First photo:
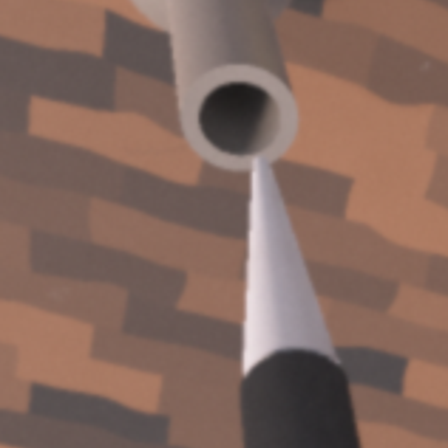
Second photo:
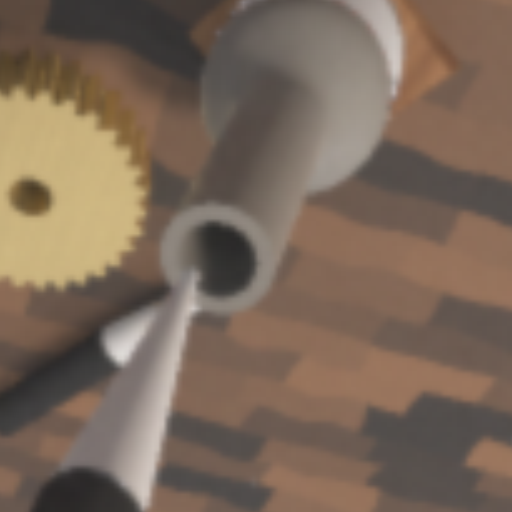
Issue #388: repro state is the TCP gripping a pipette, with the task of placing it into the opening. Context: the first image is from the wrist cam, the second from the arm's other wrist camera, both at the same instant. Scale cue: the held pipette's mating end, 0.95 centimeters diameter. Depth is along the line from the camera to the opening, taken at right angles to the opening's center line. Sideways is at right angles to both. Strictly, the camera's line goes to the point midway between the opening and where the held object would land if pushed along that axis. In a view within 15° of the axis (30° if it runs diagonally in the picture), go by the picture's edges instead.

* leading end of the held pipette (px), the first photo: (261, 163)
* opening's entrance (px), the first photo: (240, 119)
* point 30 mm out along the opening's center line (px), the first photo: (266, 257)
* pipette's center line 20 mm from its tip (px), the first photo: (274, 254)
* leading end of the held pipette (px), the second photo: (190, 275)
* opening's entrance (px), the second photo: (217, 260)
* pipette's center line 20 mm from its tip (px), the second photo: (150, 370)
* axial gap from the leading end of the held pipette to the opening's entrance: 8 mm
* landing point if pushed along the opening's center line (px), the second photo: (205, 245)
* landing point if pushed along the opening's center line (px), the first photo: (254, 131)
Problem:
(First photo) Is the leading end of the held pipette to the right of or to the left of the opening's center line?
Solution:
right
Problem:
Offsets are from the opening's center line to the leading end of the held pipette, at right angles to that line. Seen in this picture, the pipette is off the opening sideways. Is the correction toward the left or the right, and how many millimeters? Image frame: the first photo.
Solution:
Toward the left, 1 mm
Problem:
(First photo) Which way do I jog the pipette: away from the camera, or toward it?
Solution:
toward
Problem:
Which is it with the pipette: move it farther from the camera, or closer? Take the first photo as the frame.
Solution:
Move it closer to the camera, 2 mm.
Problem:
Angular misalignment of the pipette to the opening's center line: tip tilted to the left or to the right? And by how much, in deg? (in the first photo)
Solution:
2° right
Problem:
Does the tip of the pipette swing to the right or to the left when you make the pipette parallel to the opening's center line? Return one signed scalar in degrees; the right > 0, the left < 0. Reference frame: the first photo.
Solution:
-2
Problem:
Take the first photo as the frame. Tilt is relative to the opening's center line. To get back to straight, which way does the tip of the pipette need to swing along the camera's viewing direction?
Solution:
Toward the camera
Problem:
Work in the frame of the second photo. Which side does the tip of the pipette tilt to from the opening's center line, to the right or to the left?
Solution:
left
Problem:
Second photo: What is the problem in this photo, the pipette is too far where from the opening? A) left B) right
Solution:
A
